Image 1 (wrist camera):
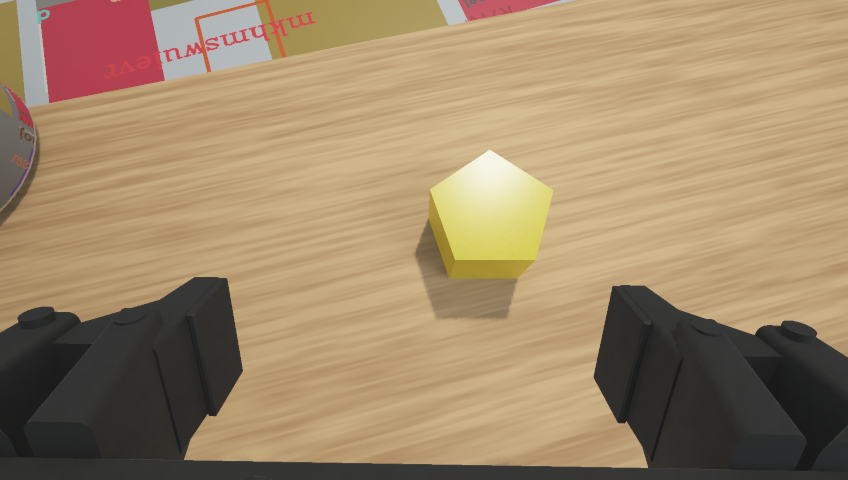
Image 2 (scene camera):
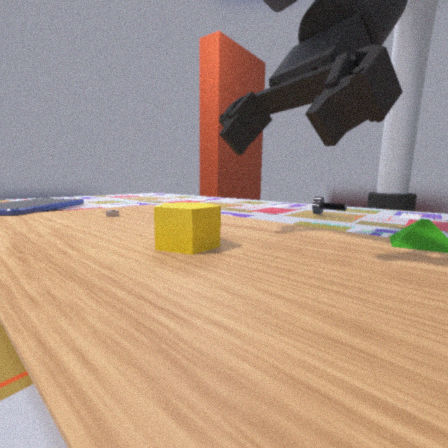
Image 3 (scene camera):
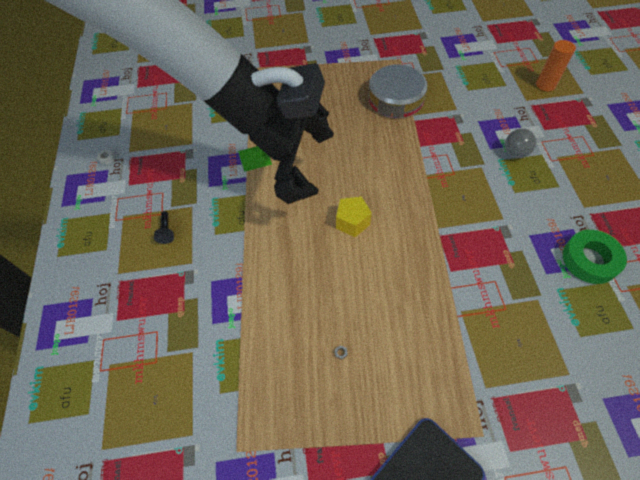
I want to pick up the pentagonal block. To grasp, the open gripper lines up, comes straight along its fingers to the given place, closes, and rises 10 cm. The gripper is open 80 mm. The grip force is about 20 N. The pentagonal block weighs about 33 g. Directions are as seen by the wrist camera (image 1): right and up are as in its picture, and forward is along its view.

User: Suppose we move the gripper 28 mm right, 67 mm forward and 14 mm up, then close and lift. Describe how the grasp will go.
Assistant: It's held firmly, and lifts cleanly.
